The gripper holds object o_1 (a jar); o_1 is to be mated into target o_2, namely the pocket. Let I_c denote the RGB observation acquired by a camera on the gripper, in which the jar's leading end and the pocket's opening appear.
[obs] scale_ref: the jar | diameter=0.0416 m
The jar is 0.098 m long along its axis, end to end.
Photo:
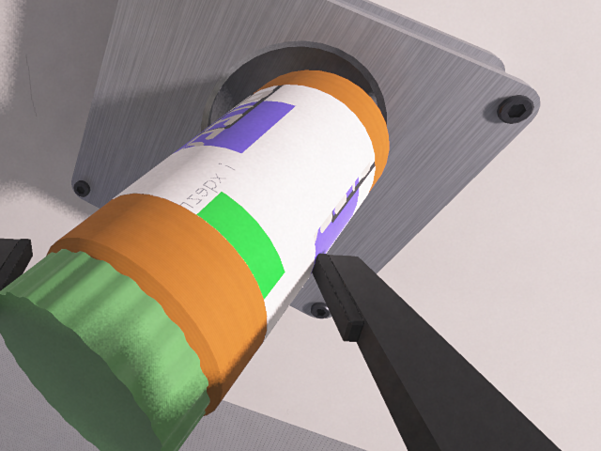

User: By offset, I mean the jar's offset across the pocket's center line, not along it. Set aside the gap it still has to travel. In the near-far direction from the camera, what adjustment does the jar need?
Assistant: Move it farther from the camera.

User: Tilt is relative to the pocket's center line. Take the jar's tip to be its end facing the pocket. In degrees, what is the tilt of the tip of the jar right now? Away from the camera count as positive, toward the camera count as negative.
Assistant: -7°

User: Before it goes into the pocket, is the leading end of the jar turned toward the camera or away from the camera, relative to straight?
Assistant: toward

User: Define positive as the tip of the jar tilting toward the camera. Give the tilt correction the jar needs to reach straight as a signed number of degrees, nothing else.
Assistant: -7

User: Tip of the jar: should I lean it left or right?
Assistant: Left.

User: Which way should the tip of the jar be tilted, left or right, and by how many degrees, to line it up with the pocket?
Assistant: Left, 18 degrees

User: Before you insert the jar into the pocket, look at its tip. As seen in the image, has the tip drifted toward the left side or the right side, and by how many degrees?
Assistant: The right side, 18 degrees

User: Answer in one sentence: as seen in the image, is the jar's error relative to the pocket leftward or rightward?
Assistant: Its error is rightward.

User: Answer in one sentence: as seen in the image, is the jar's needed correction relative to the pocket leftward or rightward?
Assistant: Its needed correction is leftward.

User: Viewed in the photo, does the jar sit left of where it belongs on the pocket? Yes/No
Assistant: No
